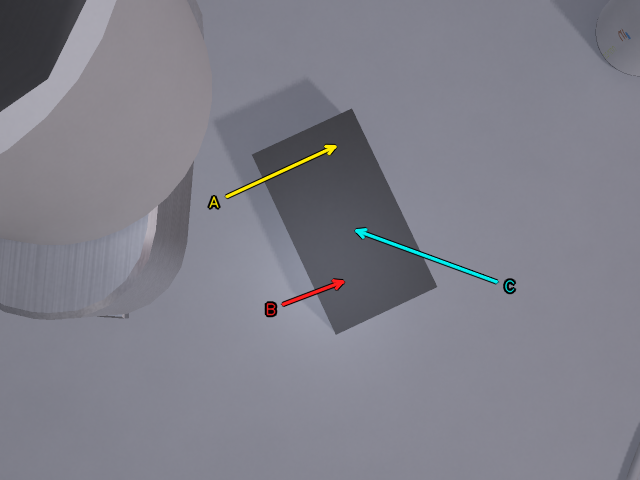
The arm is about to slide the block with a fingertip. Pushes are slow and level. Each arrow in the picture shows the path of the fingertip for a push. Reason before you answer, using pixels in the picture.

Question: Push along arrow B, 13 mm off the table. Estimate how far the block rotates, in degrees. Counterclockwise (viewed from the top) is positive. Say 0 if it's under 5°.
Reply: Center of mass: (343, 223)
Path: (283, 304) to (342, 281)
Looking along the push, its line passes 31 mm right of the center of mass.
Pushing on the right turns it counterclockwise.
Answer: 23
